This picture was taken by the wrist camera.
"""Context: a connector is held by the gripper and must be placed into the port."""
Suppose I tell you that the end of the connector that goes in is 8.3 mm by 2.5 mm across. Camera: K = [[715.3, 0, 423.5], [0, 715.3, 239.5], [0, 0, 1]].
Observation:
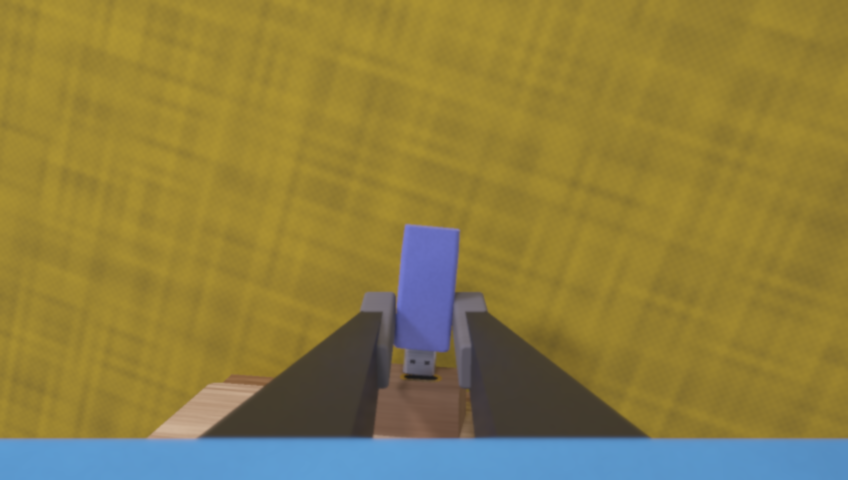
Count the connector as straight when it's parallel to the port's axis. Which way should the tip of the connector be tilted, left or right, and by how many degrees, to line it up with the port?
Right, 5 degrees

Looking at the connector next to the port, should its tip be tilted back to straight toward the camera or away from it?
Its tip should be tilted back away from the camera.

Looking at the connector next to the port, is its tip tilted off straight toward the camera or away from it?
Its tip is tilted off toward the camera.

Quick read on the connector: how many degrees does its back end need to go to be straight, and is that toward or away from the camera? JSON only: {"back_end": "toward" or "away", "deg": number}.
{"back_end": "toward", "deg": 8}

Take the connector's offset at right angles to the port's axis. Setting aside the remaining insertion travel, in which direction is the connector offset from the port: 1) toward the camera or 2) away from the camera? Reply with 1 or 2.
2
